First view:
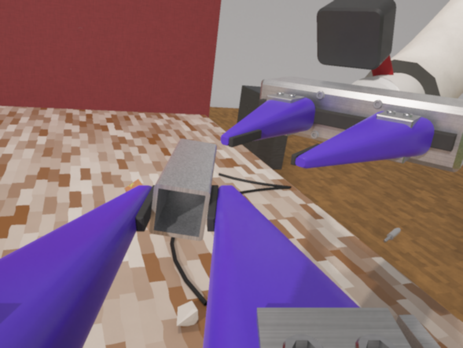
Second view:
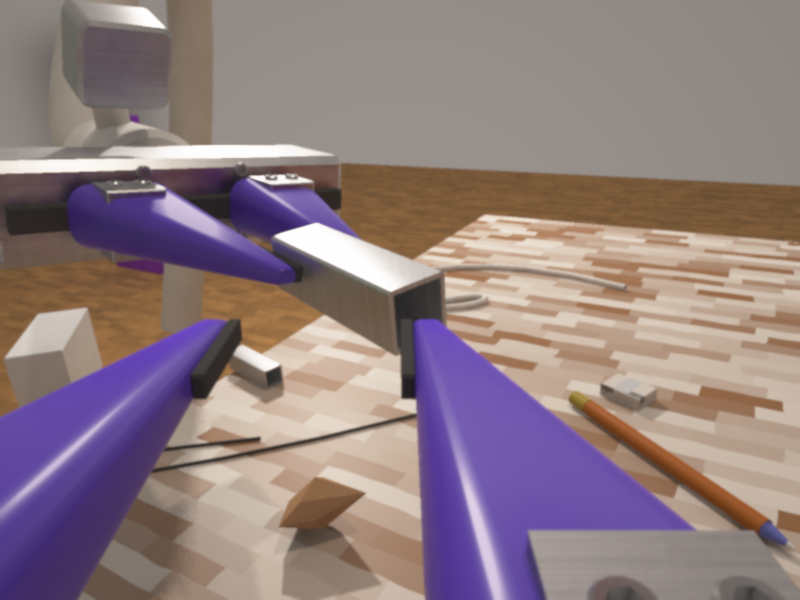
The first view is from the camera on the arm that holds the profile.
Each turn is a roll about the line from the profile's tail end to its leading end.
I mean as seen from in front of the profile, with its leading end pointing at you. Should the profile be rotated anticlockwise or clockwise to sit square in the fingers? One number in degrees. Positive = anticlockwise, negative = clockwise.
-10
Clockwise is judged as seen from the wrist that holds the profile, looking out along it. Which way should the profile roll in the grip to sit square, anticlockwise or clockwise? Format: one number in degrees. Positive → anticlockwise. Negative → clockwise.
10
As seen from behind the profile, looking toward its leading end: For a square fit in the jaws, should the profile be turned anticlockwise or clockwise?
Anticlockwise
